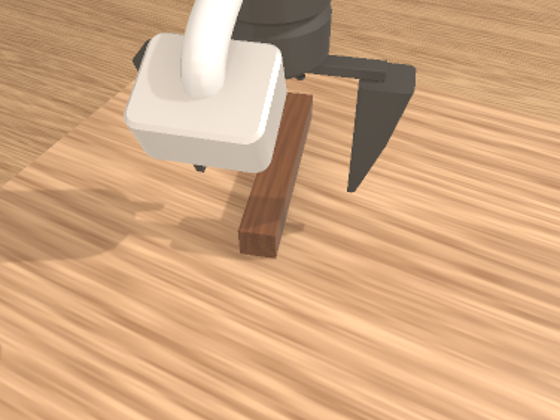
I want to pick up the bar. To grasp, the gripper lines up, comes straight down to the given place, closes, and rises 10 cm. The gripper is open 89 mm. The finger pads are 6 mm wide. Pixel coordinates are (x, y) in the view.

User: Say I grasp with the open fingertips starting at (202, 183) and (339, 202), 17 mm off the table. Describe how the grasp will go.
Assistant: It's held firmly, and lifts cleanly.
